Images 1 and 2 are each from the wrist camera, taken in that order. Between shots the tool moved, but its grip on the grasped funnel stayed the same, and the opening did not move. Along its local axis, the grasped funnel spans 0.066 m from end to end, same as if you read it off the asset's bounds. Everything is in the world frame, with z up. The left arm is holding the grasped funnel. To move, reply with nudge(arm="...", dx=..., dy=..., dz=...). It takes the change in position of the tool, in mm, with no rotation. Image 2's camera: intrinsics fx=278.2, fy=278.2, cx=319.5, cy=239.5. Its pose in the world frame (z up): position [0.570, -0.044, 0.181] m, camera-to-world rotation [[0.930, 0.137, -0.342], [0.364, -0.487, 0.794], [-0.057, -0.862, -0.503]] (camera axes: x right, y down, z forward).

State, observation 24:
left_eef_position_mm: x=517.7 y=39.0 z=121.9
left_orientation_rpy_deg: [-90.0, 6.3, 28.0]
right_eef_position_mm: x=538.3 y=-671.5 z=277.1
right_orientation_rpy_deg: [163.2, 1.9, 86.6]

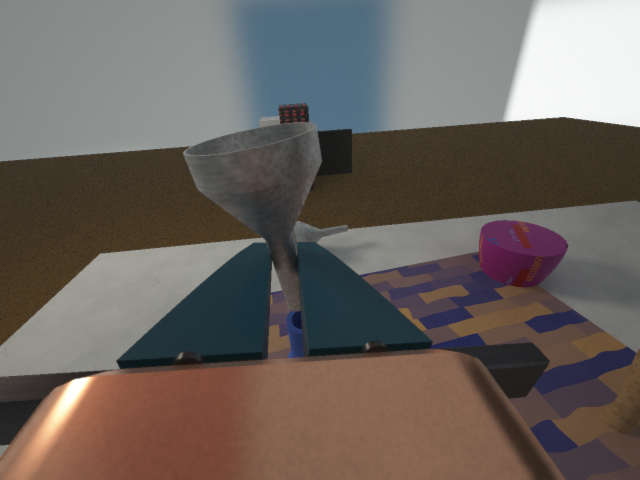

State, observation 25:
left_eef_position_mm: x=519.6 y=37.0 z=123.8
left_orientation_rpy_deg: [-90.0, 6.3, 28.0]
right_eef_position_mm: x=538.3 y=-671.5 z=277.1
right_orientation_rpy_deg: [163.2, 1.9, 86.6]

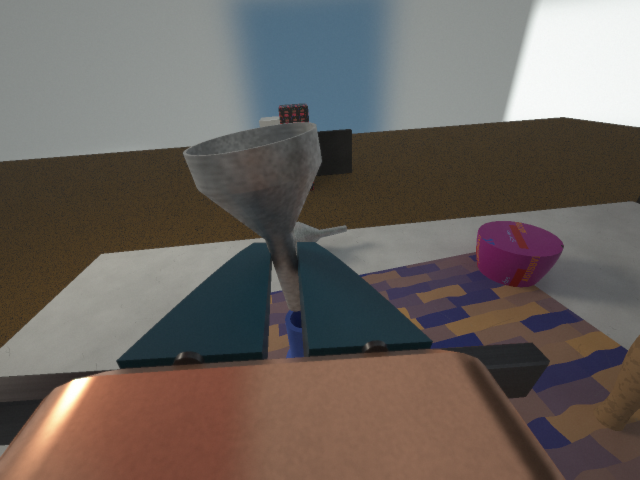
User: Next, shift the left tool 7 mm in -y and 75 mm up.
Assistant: nudge(arm="left", dx=0.0, dy=-7.0, dz=75.0)
